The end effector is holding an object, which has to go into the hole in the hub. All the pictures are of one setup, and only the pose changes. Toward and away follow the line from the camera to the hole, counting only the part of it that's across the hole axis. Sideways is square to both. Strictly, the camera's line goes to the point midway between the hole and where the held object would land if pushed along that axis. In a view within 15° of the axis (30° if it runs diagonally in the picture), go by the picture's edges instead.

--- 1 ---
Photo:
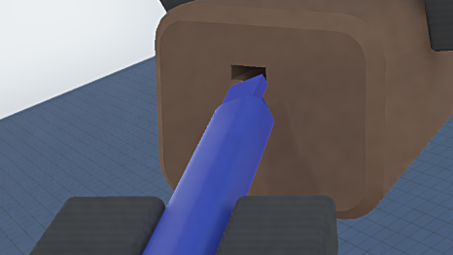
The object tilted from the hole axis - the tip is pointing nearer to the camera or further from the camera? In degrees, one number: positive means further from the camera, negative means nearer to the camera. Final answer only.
5
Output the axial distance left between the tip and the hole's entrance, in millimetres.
4.0

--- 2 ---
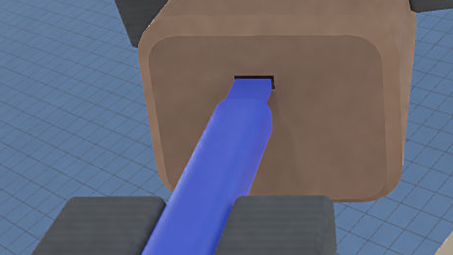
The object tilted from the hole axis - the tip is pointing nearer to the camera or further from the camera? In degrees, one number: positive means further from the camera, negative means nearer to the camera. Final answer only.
0
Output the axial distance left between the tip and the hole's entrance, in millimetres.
0.1

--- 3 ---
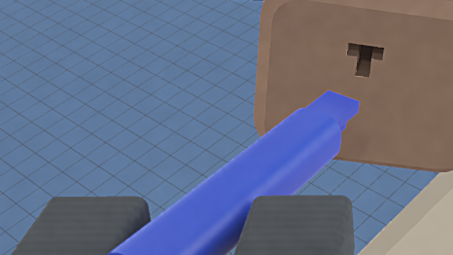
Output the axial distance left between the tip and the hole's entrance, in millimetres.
12.0

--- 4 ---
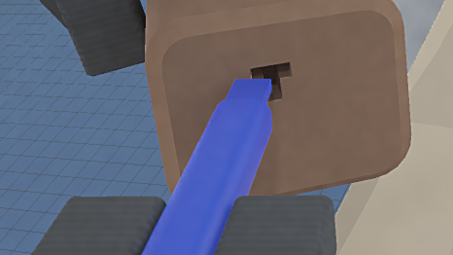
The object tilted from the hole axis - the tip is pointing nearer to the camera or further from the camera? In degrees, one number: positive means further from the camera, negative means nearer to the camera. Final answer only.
0
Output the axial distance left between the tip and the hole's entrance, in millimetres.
0.8

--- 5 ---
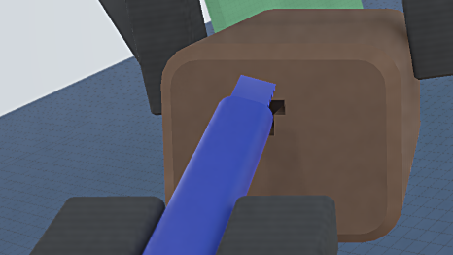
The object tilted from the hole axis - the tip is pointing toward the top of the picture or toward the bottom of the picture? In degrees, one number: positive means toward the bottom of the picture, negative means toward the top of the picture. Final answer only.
-17
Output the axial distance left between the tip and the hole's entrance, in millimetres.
7.1

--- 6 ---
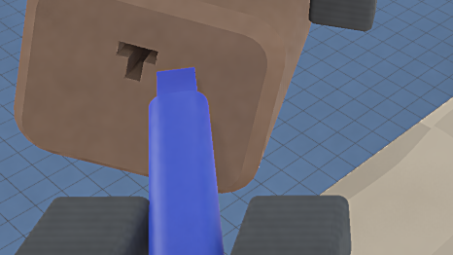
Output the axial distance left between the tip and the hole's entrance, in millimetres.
3.6

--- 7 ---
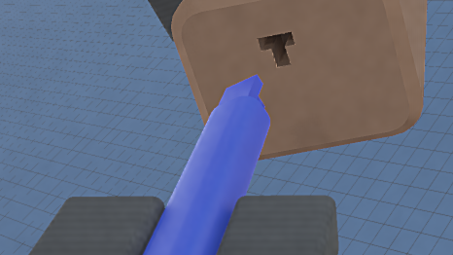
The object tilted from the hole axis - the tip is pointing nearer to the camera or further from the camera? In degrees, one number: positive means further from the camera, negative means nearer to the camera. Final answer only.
0
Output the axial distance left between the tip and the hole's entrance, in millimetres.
14.2

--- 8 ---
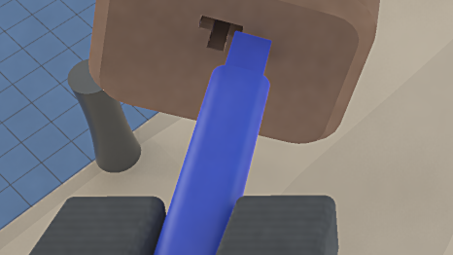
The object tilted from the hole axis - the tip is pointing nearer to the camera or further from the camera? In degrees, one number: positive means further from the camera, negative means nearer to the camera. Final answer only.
0
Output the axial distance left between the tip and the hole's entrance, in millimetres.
0.2
